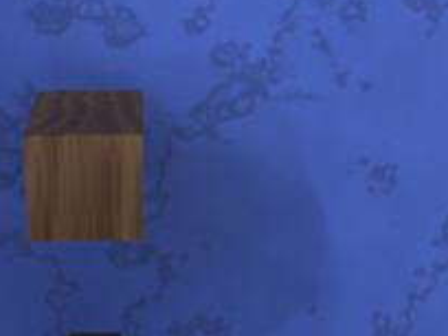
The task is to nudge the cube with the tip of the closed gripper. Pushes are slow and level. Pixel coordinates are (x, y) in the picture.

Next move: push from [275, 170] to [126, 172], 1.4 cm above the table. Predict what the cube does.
It slides along with almost no turn.
